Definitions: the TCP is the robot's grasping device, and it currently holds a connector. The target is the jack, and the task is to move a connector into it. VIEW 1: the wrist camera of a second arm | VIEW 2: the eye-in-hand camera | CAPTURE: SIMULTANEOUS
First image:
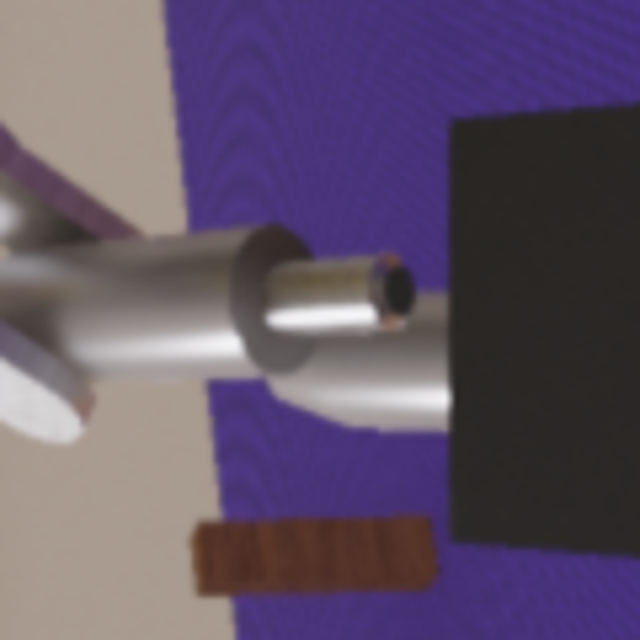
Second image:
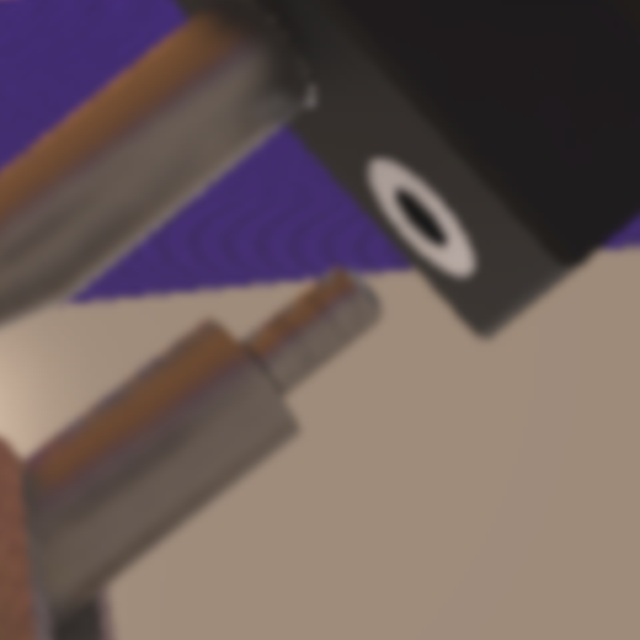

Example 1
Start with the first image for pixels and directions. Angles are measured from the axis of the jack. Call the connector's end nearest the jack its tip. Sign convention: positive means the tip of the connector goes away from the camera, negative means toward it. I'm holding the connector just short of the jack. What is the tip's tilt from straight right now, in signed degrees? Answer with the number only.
-2
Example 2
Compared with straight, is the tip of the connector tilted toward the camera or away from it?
The tip is tilted 2° toward the camera.
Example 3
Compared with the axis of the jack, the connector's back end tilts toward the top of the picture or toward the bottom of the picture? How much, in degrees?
2° down
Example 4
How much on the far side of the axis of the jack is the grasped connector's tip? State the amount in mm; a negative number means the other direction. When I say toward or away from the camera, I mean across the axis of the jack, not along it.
-1.8
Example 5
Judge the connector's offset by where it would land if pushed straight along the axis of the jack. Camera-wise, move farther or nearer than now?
Farther
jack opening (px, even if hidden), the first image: (526, 366)
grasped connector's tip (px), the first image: (400, 291)
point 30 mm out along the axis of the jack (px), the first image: (183, 361)
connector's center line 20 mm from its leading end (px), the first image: (186, 306)
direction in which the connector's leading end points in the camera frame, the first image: [0.69, -0.04, -0.73]
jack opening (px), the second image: (421, 217)
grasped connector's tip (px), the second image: (364, 288)
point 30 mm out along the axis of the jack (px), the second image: (137, 455)
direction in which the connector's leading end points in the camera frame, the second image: [0.79, -0.61, 0.08]
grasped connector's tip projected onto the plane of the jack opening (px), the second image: (450, 216)
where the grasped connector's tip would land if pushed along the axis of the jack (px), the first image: (513, 290)
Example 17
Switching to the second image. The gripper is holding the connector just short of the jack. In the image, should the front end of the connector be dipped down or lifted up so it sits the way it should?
up
